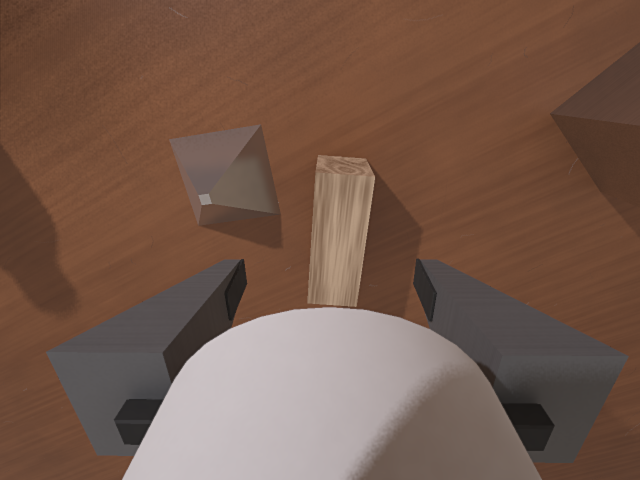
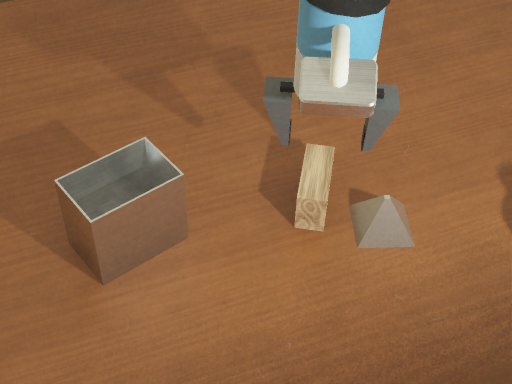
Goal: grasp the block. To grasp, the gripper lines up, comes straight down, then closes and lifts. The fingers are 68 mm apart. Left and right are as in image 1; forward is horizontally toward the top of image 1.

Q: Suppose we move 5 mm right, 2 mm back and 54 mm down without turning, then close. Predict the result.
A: It's held firmly, and lifts cleanly.

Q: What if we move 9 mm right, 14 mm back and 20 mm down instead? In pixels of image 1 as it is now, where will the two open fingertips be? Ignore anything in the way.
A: (277, 274) and (420, 274)

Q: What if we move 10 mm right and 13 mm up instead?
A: (263, 290) and (449, 290)

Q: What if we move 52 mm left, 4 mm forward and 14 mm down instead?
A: (134, 246) and (287, 245)

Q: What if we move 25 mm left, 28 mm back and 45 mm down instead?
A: (225, 272) and (344, 272)
